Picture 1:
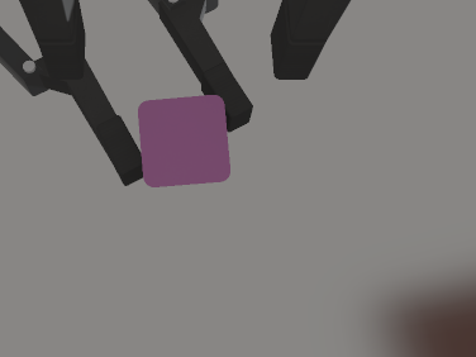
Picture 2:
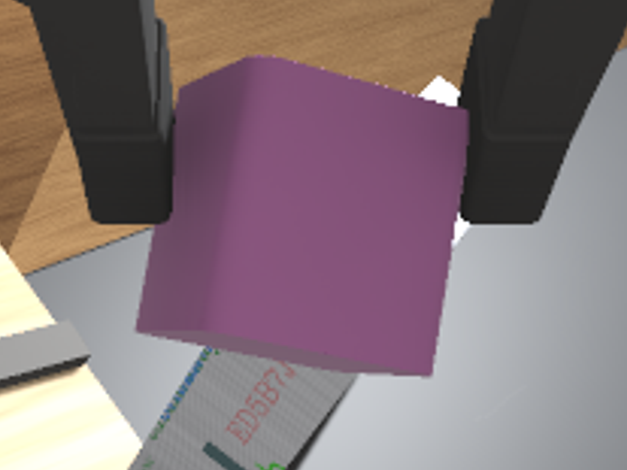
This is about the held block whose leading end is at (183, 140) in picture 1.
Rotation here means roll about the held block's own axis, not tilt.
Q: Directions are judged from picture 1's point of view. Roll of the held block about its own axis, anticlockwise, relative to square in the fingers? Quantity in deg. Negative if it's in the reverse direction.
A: -22
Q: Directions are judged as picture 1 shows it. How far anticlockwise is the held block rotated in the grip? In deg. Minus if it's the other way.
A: -22
